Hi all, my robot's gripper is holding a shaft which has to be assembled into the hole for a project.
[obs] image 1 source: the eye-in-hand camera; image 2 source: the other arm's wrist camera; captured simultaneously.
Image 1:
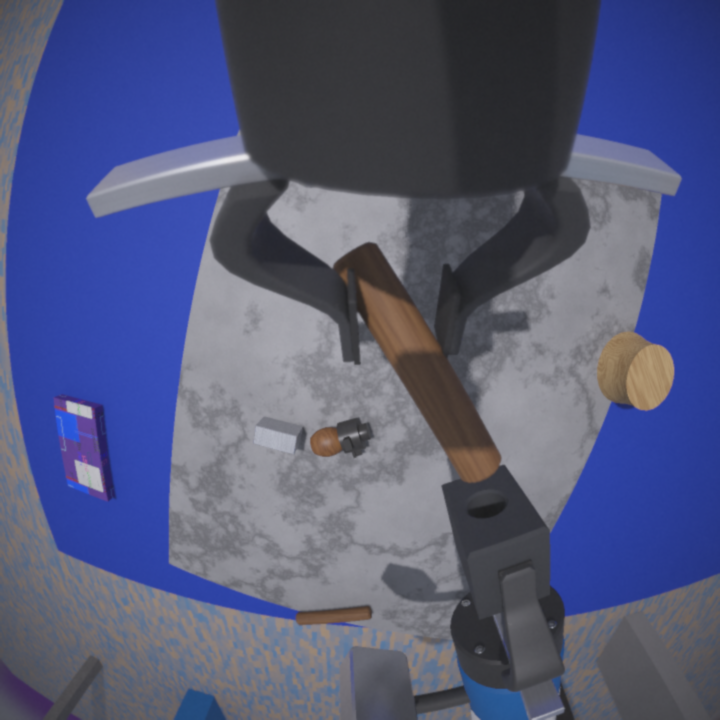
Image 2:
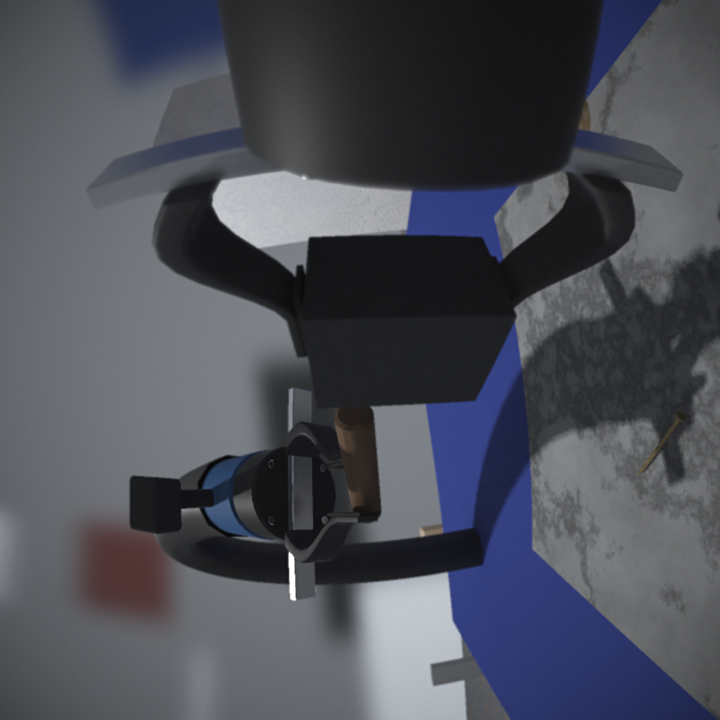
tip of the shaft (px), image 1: [482, 469]
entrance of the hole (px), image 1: [485, 503]
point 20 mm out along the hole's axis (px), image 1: [478, 463]
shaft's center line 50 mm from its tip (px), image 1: [408, 344]
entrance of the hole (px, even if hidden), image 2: [395, 369]
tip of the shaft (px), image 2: [353, 413]
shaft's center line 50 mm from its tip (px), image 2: [363, 482]
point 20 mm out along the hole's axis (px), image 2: [390, 399]
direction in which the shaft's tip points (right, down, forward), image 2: [-0.08, -0.77, -0.63]
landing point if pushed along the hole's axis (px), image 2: [353, 375]
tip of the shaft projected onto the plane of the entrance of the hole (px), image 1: [492, 525]

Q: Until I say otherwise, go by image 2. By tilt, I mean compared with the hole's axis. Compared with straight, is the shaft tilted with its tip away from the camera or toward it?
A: It's tilted with its tip away from the camera.

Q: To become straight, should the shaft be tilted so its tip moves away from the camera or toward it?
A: It should be tilted so its tip moves toward the camera.

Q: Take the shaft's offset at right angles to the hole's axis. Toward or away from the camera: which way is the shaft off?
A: Toward the camera
